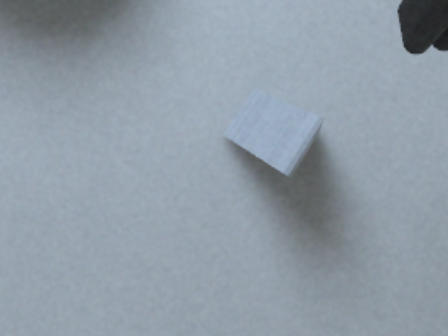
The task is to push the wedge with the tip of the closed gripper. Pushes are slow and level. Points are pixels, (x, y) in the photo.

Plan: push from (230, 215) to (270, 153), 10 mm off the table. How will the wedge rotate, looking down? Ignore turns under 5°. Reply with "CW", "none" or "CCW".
none
